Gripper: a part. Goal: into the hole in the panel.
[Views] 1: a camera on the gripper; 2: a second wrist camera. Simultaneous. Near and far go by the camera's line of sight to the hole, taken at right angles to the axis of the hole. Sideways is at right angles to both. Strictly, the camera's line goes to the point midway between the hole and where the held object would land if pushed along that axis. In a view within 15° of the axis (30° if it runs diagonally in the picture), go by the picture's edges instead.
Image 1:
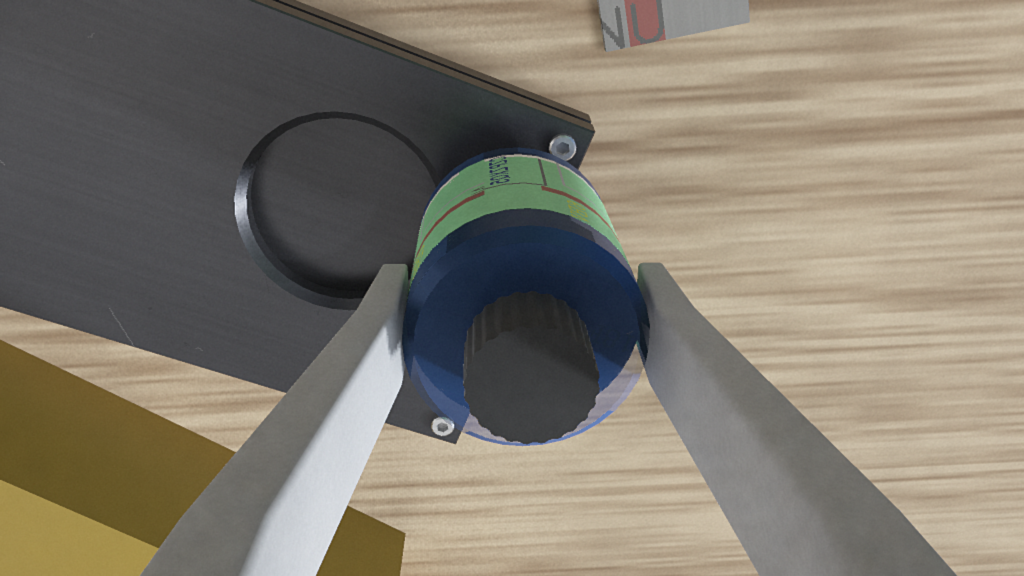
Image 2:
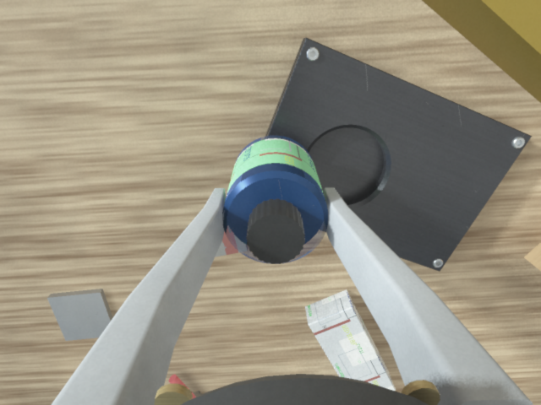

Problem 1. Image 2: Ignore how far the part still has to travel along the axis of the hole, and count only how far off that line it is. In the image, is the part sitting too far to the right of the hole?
No
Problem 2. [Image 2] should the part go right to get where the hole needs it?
yes
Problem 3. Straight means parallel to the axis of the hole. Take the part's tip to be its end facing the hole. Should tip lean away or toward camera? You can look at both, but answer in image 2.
away
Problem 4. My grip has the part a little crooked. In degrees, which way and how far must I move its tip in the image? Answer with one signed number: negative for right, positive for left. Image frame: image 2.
2°
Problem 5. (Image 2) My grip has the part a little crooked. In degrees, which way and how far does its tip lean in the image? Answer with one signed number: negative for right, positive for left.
-2°
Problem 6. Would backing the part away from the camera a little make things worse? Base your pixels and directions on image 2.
No
